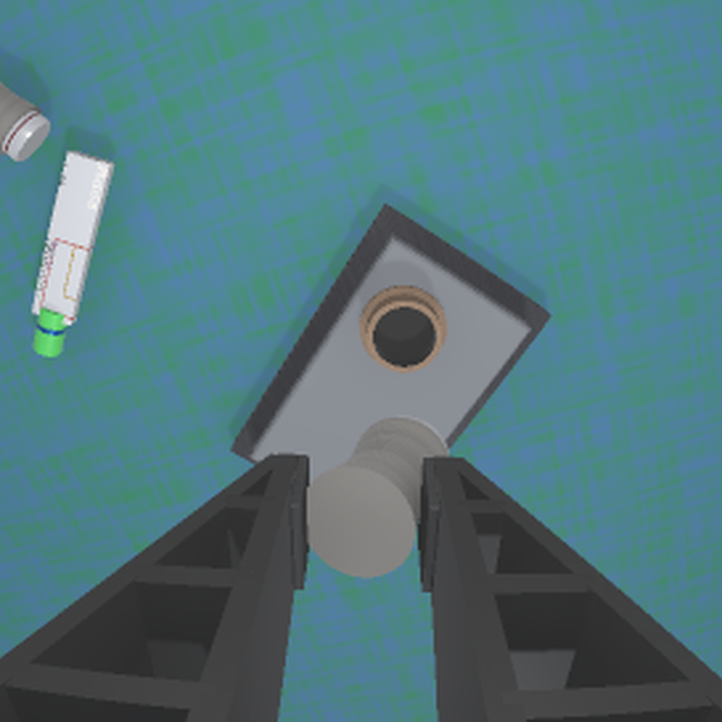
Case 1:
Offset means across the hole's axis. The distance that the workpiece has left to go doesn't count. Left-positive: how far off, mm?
1.9 mm
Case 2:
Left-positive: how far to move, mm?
-1.9 mm
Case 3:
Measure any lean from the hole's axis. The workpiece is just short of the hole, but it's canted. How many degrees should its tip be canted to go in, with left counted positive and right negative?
+16°
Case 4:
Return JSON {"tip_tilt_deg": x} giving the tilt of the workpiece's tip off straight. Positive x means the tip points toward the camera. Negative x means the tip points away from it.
{"tip_tilt_deg": -11}
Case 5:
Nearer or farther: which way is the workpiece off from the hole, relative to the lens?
Nearer
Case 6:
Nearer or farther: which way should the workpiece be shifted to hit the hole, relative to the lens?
Farther
